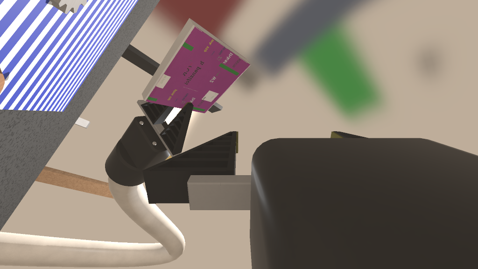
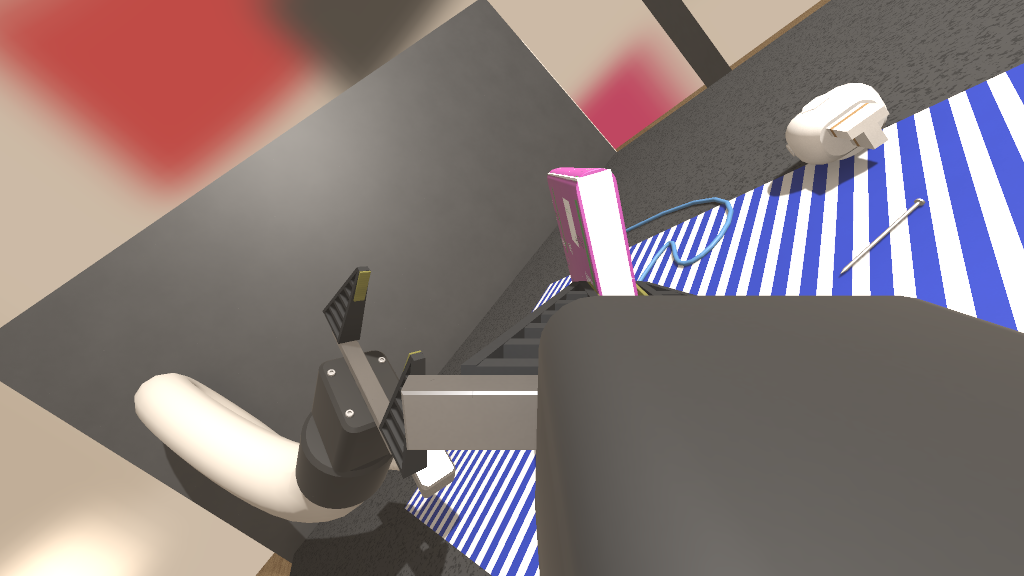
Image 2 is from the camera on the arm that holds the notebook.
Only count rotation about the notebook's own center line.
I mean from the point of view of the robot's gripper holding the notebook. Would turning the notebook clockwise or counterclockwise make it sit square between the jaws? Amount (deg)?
16° clockwise

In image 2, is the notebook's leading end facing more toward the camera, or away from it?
away

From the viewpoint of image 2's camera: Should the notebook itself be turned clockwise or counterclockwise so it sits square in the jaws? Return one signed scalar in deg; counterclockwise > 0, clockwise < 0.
-16

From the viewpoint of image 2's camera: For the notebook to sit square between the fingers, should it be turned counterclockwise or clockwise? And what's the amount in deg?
16° clockwise

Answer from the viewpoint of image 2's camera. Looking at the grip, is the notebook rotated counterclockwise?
yes
